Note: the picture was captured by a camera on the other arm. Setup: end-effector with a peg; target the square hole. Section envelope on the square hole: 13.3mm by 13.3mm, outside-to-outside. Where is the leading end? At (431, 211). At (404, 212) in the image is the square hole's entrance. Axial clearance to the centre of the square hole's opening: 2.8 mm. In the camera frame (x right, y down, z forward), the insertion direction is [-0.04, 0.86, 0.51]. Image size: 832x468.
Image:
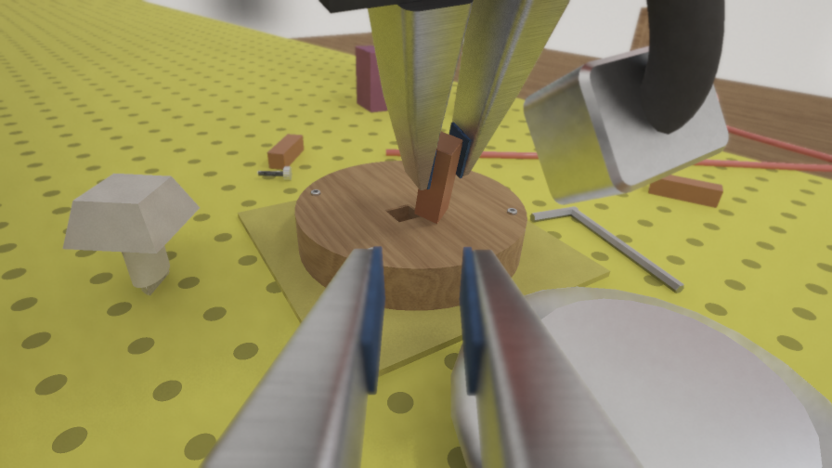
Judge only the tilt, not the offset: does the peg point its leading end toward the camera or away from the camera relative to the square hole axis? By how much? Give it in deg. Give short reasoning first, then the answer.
If it were straight, the peg would be seen about 62° from end-on
It's seen about 44° from end-on
Its upper end leans 62 - 44 = 18° toward the camera, so its leading end points away from the camera
Answer: away, 18°
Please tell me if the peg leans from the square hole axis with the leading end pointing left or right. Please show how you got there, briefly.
Leading end at (431, 211)
30 mm back along its center line: (440, 165)
If it were straight, that would be at (435, 154)
The difference has a component of 5.0 px right
At about 2.2 px/mm, that's 5.0 / 2.2 = 2.3 mm
Its upper end leans asin(2.3 / 30) = 4° that way, so its leading end points left
Answer: left
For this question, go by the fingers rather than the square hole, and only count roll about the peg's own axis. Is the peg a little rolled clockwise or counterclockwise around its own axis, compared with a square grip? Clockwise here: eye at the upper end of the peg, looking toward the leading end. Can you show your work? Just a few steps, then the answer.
Across its leading end, its midline runs from (420, 206) to (442, 216)
Square in the fingers, that would run from (424, 203) to (438, 220)
So it's rolled about 32° counterclockwise
Answer: counterclockwise
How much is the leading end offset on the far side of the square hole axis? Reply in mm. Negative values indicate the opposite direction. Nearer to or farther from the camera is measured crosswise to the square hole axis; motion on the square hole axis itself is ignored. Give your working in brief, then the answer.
Leading end at (431, 211), square hole at (404, 212)
Gap along the axis ≈ 2.8 mm
Pushed straight in, it lands at (430, 216)
Its miss has a component of 2.5 px toward the camera
Scale that way ≈ 0.94 px/mm
Offset = 2.5 / 0.94 = 2.7 mm
Answer: -2.7
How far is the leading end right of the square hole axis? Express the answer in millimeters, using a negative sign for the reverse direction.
13.5
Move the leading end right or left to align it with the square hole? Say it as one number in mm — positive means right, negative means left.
-13.5
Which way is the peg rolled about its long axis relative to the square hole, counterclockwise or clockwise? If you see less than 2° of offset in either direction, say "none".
counterclockwise
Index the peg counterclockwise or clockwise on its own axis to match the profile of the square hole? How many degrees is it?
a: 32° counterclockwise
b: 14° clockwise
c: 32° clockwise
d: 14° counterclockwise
c
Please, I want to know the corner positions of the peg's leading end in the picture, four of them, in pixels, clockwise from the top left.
(425, 199), (447, 209), (437, 224), (414, 214)
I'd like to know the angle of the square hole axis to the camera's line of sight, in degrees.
62°
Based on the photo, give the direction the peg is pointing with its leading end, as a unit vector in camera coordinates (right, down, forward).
[-0.11, 0.65, 0.75]
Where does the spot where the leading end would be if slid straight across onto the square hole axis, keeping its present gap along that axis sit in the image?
(404, 207)
